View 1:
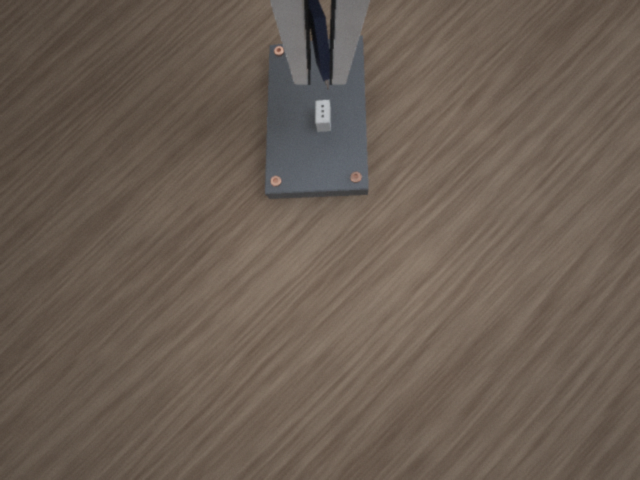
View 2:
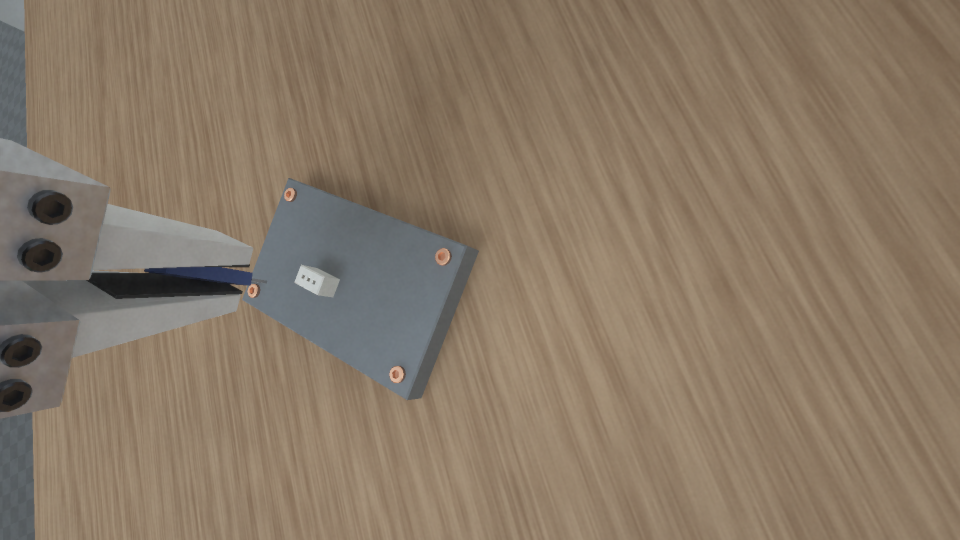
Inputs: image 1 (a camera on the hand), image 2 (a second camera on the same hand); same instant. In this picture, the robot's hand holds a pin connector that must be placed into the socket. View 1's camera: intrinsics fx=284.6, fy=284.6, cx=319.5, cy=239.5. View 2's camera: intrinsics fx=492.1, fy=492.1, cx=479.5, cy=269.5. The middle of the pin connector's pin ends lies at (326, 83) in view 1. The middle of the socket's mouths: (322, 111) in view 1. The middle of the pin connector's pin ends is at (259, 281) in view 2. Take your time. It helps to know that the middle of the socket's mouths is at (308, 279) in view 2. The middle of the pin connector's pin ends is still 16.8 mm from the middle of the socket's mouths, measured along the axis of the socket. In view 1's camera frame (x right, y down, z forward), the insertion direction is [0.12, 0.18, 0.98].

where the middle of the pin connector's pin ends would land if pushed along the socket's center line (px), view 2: (304, 288)
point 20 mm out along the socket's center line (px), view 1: (316, 78)
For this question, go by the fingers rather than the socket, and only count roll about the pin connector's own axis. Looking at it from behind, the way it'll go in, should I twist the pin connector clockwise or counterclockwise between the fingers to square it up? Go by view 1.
clockwise
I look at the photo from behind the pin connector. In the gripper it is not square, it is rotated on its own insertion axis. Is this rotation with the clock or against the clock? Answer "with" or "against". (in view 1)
against
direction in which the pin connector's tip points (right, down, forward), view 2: [0.41, 0.15, 0.90]
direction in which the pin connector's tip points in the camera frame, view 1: [0.13, 0.22, 0.97]
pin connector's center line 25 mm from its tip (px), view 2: (175, 268)
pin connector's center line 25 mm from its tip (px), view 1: (317, 22)
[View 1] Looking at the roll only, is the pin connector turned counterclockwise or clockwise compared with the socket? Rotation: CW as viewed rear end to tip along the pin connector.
counterclockwise
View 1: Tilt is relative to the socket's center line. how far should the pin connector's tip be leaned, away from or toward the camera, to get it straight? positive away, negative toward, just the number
+2°
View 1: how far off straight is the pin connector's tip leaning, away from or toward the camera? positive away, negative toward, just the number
-2°
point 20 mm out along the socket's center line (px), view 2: (254, 269)
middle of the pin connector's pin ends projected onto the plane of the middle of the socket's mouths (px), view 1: (329, 110)
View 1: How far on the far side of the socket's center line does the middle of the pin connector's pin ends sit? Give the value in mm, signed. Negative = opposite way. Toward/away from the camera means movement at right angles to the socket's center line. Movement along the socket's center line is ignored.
-0.5
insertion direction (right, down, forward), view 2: [0.45, 0.16, 0.88]
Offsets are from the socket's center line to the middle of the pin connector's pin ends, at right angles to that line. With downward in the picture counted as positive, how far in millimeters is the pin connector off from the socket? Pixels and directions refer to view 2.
+3.1 mm
